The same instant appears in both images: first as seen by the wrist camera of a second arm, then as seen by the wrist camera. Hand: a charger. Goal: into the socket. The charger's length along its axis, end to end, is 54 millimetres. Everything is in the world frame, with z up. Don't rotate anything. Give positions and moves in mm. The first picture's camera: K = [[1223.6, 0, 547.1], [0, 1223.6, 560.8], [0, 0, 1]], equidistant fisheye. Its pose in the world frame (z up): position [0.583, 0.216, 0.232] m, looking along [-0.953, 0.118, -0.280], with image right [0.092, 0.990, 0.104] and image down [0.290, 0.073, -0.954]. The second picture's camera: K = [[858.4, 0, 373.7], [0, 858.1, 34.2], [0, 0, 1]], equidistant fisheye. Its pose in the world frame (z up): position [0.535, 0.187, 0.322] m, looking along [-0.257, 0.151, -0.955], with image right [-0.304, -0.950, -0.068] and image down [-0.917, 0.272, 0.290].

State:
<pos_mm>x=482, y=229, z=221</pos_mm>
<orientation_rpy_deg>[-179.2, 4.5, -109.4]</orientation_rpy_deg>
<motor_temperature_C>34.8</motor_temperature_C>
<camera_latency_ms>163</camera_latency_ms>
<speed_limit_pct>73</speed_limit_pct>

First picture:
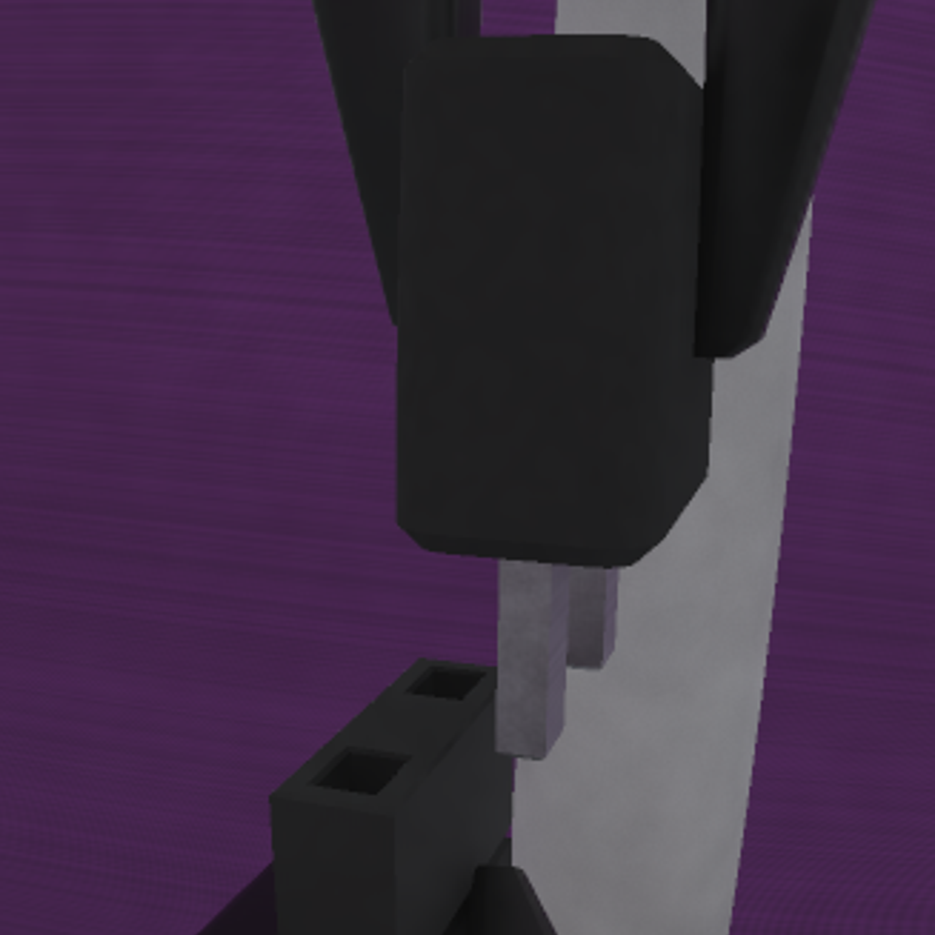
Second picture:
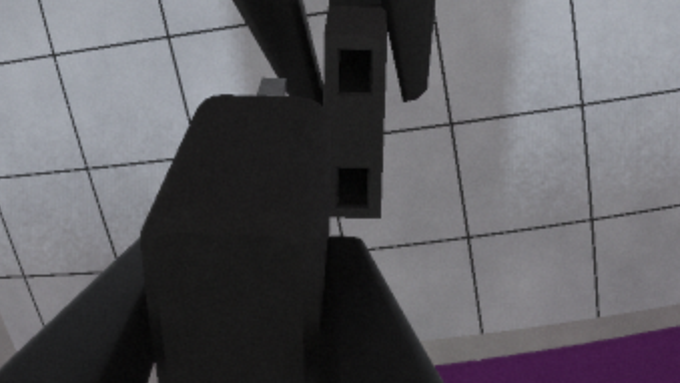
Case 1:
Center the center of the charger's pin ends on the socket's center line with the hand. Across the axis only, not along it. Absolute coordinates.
x=481, y=215, z=220
